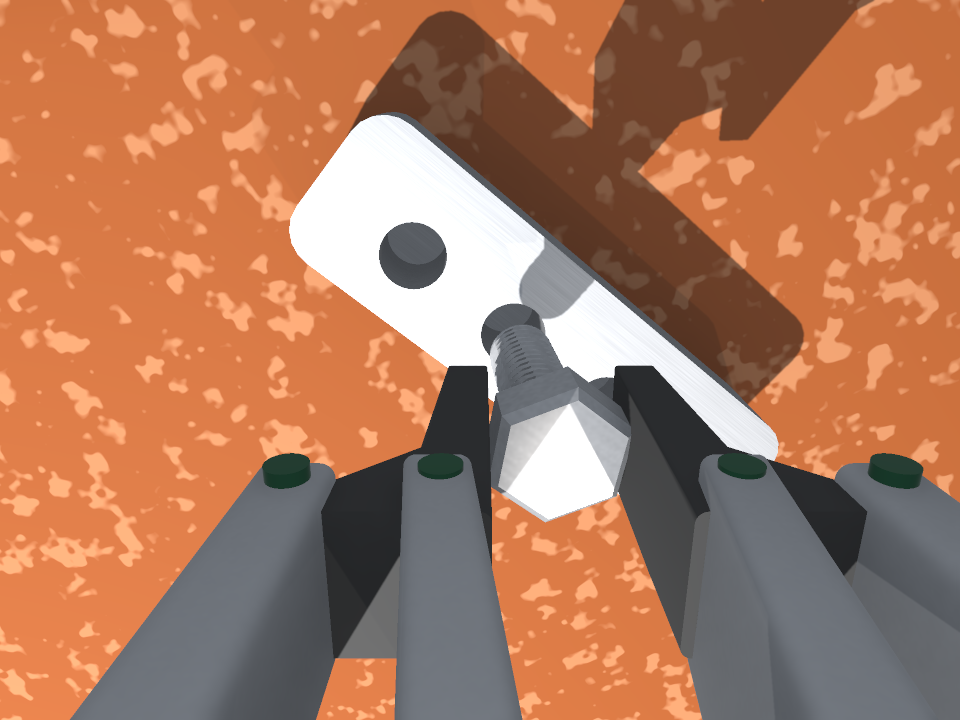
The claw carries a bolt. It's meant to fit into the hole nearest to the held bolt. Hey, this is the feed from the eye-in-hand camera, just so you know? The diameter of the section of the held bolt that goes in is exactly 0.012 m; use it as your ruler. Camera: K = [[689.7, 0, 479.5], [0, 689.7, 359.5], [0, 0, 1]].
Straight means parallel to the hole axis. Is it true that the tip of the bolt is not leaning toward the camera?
No
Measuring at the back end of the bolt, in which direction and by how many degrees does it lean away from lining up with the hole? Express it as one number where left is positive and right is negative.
-2°
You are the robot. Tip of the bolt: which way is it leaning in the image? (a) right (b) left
b
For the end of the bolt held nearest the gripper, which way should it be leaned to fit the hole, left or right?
left
